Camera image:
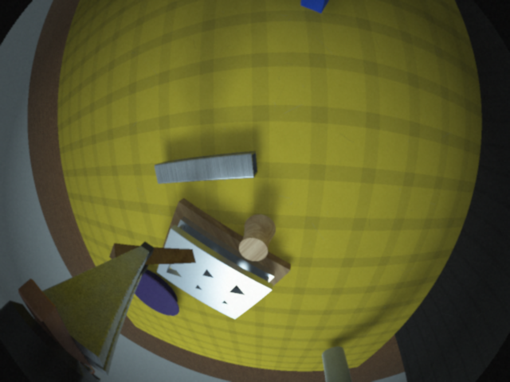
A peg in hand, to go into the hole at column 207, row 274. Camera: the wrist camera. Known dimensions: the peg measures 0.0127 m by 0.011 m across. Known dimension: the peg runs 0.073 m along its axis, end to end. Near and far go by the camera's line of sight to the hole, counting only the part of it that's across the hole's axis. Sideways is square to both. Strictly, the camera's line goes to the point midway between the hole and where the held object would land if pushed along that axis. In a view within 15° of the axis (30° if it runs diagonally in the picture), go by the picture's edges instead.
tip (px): (191, 257)
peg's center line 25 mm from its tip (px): (169, 257)
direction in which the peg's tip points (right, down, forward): [0.42, 0.26, 0.87]
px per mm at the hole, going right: 1.0
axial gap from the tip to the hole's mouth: 14 mm
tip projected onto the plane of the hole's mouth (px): (198, 247)
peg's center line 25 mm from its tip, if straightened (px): (177, 275)
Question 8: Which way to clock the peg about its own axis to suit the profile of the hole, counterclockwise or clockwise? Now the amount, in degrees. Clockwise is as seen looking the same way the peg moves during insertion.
Can't tell exactly from this view: somewhere between 25° clockwise and 7° counterclockwise. A closer look or another angle would help.
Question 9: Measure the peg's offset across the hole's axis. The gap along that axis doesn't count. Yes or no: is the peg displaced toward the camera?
Yes
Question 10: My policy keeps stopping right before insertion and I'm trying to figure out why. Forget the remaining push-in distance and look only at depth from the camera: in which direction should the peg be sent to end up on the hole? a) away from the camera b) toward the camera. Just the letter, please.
a
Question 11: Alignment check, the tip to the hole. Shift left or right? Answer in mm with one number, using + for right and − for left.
22
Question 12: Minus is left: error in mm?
-22 mm
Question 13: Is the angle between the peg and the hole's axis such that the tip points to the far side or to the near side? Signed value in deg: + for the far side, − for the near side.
21
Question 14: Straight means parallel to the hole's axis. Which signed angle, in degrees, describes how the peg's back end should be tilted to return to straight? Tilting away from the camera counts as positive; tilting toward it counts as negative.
+21°
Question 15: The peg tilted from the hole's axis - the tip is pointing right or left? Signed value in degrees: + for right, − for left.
31
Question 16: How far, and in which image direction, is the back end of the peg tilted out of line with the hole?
31° to the left
